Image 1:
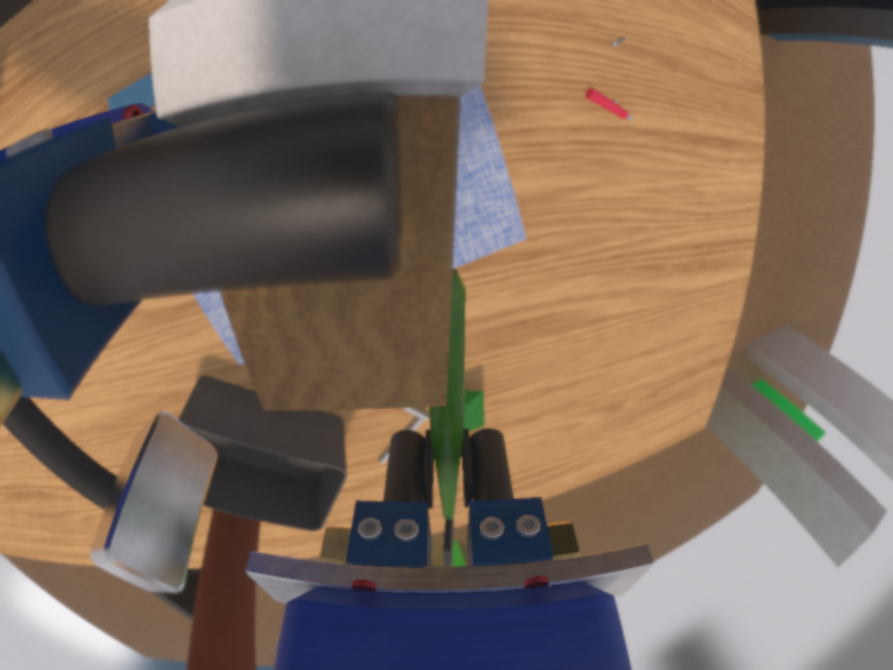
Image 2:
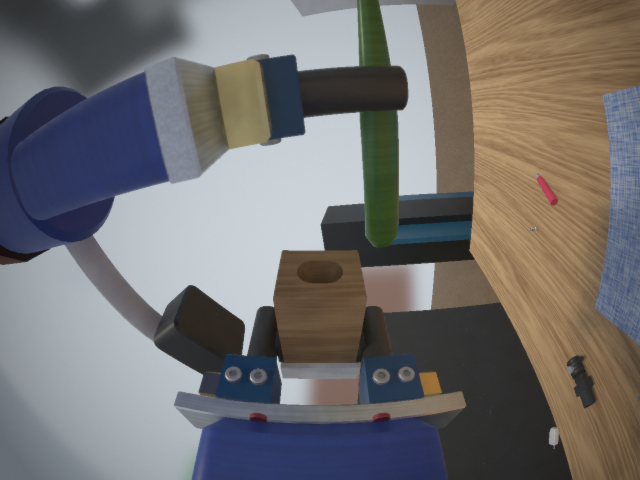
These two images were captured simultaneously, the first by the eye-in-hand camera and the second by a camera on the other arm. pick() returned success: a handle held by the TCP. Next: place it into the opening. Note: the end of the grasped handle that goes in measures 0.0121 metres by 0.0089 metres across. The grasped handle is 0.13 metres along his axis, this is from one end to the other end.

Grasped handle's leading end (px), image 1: x=444, y=273
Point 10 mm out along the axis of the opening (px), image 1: x=366, y=389
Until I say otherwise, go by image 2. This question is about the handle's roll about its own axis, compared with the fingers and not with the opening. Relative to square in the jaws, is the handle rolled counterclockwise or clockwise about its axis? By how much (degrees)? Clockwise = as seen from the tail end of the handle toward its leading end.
Counterclockwise, 3.7°
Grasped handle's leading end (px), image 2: x=381, y=243
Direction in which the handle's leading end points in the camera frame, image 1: [-0.01, -0.85, -0.53]
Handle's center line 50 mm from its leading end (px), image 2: x=377, y=102
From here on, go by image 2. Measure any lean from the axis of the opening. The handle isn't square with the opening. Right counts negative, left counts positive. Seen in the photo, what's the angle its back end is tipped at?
6.4°
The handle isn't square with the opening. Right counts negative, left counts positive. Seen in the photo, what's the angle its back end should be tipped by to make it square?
-6.4°
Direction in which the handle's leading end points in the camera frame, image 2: [0.11, 0.85, 0.51]
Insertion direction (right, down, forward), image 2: [0.00, 0.84, 0.55]
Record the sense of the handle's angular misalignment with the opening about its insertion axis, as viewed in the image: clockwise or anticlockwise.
anticlockwise
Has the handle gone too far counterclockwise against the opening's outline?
Yes
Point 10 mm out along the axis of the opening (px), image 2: x=320, y=245
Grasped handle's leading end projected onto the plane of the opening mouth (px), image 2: x=381, y=244
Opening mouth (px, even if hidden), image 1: x=359, y=344
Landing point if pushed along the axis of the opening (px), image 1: x=444, y=270
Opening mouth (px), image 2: x=320, y=271
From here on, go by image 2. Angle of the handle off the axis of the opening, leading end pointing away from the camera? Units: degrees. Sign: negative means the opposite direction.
-1.1
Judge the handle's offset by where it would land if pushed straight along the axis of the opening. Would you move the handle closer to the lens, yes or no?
Yes
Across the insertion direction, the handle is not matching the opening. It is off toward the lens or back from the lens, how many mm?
Back from the lens, 19 mm.
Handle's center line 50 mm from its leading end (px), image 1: x=447, y=440
